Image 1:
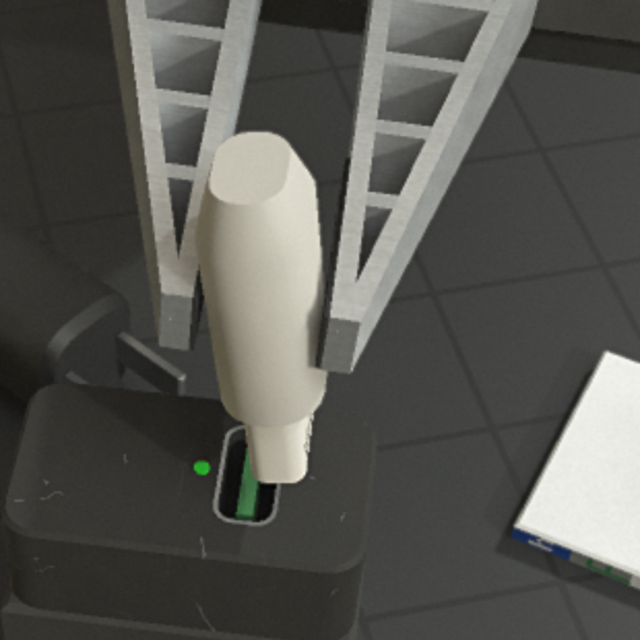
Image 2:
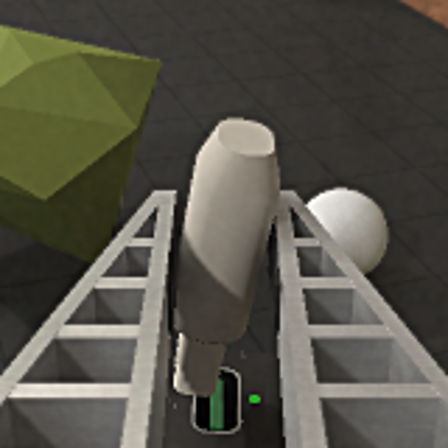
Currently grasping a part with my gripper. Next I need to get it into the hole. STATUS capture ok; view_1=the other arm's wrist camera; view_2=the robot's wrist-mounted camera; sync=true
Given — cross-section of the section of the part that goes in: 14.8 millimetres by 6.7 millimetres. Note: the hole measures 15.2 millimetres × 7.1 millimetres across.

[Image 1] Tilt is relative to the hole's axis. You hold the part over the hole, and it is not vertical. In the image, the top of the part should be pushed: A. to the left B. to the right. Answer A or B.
B
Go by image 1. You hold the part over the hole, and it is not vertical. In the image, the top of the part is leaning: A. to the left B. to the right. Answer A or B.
A
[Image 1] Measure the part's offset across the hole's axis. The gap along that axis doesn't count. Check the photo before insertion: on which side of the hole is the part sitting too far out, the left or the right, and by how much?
The right, 3.9 mm
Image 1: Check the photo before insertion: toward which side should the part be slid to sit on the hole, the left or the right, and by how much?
The left, 3.9 mm
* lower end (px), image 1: [283, 438]
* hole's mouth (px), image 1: [250, 474]
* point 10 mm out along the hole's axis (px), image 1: [253, 423]
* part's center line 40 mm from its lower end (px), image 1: [252, 186]
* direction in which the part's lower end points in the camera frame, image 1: [0.13, 0.59, 0.80]
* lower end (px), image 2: [195, 366]
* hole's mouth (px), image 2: [216, 399]
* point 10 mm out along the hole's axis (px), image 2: [219, 352]
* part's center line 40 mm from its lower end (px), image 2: [242, 152]
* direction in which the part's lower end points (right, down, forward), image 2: [-0.19, 0.86, 0.48]
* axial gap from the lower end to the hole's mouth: 0.0073 m
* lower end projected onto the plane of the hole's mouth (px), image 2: [193, 400]
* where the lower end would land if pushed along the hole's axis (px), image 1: [280, 475]
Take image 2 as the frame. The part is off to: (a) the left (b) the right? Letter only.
a
